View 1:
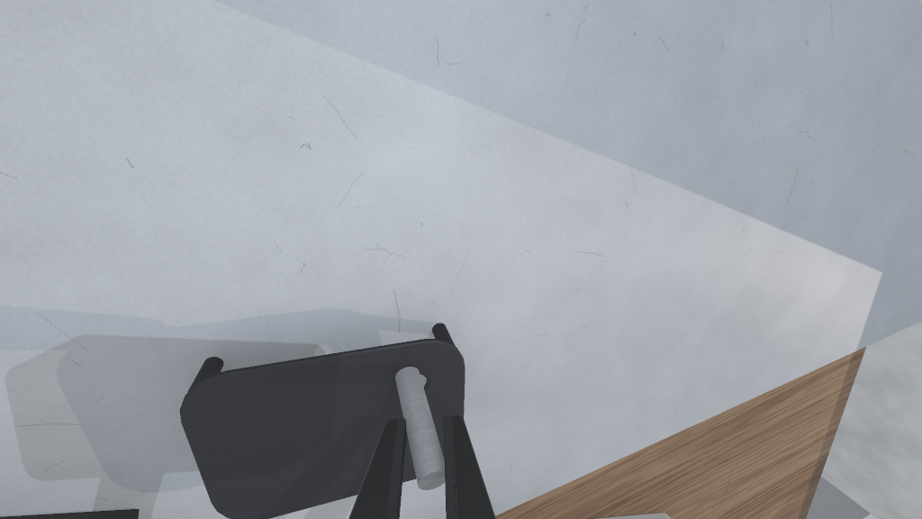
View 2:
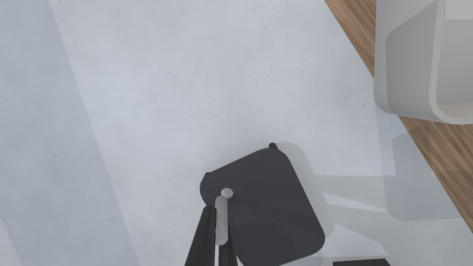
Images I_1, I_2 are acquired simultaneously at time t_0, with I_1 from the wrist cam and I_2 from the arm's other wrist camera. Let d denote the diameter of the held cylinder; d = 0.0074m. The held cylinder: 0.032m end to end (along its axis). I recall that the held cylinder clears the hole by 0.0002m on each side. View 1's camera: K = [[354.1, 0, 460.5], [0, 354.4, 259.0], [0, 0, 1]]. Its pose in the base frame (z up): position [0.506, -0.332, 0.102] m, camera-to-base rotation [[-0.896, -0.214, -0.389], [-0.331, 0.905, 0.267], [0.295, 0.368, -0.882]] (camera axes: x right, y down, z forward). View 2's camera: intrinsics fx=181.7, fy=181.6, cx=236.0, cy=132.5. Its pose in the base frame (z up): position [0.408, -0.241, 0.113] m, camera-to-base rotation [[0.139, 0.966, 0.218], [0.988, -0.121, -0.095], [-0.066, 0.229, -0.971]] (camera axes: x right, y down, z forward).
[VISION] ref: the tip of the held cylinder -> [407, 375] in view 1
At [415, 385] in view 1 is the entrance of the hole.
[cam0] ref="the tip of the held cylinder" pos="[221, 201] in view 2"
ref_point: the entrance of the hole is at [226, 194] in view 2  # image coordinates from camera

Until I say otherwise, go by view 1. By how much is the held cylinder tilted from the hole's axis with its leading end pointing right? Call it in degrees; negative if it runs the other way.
0
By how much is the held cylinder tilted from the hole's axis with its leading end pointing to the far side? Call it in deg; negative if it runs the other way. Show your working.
If it were straight, the held cylinder would be seen about 41° from end-on
It's seen about 50° from end-on
Its rear end leans 50 - 41 = 9° to the far side, so its leading end points to the near side
Final answer: -9
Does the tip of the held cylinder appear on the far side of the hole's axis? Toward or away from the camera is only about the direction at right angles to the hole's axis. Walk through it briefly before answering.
View 1: leading end at [407, 375], hole at [415, 385]
View 2: leading end at [221, 201], hole at [226, 194]
Let g be the gap along the axis, d the offset away from view 1's camera, and s the offset to the right in view 1
s ≈ -1.6 mm
In view 1 it looks -3.5 mm out along the axis: 0.67 g + 0.74 d + 0.01 s = -3.5
In view 2 it looks 4.6 mm out along the axis: 0.54 g - 0.62 d - 0.57 s = 4.6
Solving: g = 0.7 mm, d = -5.3 mm
Final answer: No
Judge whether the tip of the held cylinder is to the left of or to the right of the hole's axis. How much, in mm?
Left, 1.6 mm
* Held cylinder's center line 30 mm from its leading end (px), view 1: [431, 472]
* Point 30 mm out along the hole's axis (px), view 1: [437, 470]
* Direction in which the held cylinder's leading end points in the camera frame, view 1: [-0.31, -0.50, 0.81]
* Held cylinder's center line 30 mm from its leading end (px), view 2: [219, 234]
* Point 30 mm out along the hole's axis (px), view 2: [219, 231]
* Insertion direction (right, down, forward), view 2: [0.07, -0.23, 0.97]
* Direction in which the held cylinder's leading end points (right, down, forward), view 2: [-0.06, -0.14, 0.99]
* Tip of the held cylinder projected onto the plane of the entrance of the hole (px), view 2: [221, 200]
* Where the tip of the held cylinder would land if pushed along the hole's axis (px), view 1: [407, 373]
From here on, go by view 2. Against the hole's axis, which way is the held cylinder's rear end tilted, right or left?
Right
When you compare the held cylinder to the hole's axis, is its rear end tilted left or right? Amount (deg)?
Right, 6°
